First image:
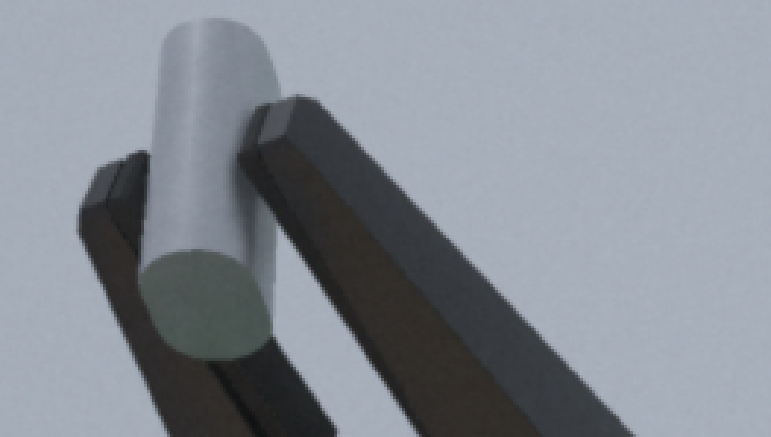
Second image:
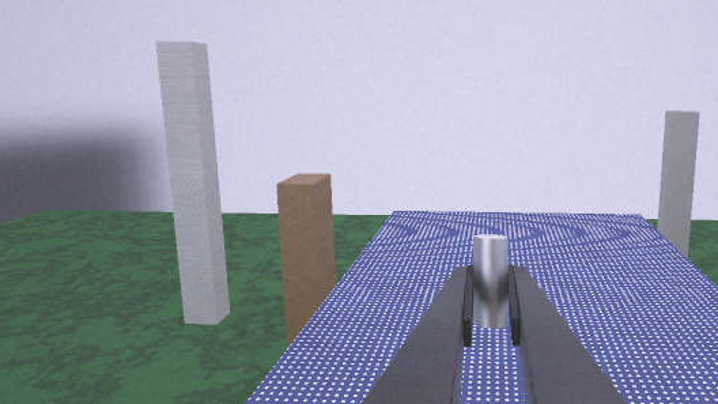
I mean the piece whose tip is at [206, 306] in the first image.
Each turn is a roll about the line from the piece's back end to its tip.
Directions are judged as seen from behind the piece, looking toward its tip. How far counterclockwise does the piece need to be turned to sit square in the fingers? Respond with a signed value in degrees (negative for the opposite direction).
-17

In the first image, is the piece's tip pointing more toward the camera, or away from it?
toward
